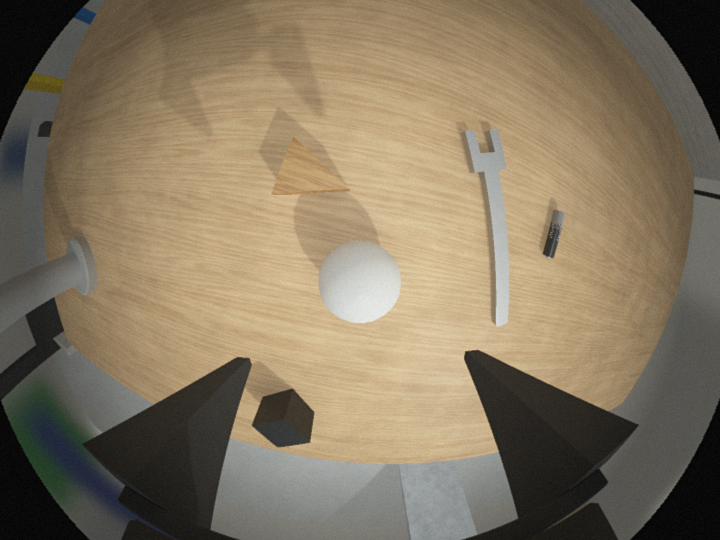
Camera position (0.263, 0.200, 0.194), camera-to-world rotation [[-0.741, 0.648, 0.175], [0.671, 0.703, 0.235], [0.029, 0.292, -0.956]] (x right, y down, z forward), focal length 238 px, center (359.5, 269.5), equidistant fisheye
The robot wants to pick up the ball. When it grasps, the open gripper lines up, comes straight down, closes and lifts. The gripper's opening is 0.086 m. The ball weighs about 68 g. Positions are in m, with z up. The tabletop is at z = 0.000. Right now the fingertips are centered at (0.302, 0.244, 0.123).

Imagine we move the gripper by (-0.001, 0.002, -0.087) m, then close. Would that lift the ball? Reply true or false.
true

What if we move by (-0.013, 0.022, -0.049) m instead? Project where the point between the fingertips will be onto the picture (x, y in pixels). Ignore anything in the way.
(398, 317)

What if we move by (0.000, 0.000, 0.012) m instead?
(358, 386)

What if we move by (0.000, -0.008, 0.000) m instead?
(342, 351)

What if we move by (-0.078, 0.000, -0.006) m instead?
(510, 224)

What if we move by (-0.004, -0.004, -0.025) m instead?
(357, 319)

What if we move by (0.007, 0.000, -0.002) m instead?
(344, 370)

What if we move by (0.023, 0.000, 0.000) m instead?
(316, 391)

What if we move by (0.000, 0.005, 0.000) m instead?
(366, 370)
